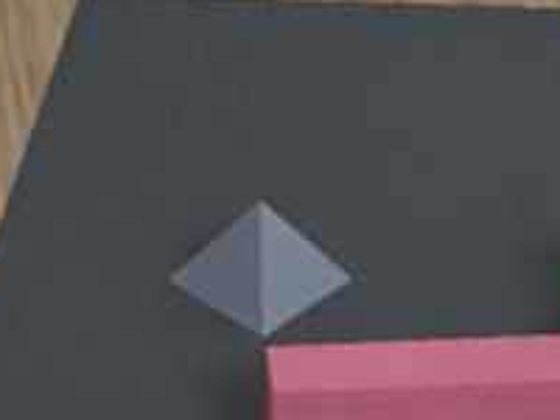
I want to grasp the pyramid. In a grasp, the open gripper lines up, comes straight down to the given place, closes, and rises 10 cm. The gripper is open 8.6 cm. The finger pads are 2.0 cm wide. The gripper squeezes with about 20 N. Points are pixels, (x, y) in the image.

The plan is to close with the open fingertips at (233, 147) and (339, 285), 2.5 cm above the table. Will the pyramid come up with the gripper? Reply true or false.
false
